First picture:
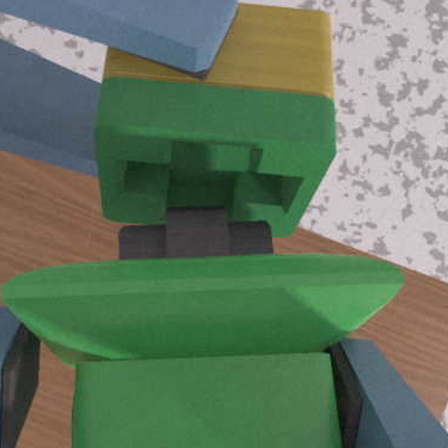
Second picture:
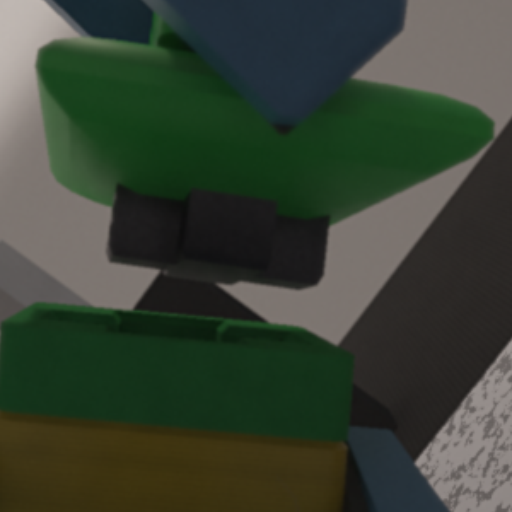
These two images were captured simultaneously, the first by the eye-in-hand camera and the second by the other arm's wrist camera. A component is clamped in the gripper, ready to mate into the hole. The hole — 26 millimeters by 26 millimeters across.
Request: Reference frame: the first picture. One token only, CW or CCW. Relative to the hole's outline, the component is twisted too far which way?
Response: CCW
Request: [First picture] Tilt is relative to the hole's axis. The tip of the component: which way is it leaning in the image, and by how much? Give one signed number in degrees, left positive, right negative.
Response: 7°
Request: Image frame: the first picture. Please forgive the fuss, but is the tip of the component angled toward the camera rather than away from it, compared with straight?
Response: Yes
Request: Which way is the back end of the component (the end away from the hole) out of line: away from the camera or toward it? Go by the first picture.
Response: Away from the camera
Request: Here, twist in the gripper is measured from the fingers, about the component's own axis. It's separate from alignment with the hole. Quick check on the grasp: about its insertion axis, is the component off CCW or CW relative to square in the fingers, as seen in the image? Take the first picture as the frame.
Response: CCW
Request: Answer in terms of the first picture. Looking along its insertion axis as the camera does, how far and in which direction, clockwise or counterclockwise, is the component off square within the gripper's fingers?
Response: It's 3° counterclockwise off square in the fingers.
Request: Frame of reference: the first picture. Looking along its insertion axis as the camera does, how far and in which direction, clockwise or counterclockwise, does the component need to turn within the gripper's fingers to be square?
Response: It needs to turn 3° clockwise in the fingers.
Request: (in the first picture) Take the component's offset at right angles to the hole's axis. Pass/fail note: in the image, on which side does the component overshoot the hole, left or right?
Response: Left
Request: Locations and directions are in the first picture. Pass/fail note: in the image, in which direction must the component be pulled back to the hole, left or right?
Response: Right
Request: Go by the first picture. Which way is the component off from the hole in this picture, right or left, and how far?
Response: Left, 1.4 mm
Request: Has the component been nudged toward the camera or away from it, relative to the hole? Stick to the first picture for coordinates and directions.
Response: Away from it
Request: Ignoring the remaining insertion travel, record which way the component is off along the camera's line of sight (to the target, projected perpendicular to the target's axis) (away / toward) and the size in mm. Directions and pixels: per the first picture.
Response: Away, 3.3 mm
